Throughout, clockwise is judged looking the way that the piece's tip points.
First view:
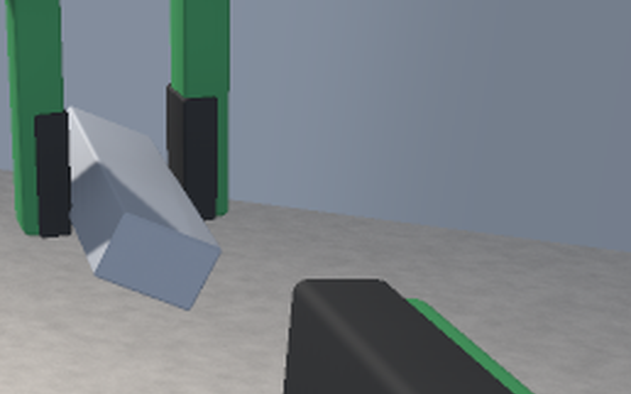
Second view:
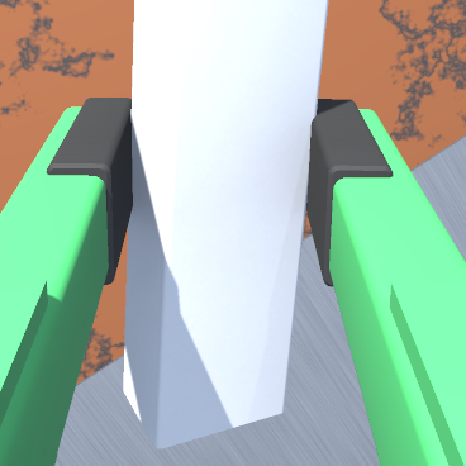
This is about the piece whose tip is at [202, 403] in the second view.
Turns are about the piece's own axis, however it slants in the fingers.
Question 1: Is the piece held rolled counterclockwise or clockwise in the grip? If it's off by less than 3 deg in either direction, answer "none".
Counterclockwise

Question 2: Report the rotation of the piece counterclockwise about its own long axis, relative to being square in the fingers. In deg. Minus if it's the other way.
27
